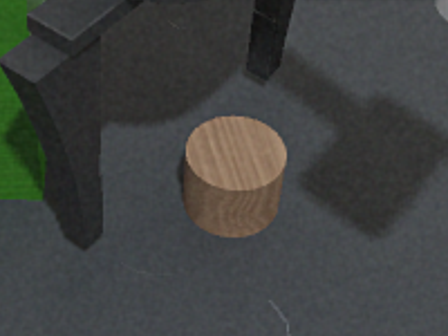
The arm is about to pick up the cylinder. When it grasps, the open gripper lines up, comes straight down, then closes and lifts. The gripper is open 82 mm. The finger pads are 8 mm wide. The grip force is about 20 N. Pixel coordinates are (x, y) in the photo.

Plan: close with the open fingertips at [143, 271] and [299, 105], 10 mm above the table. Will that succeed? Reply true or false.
true
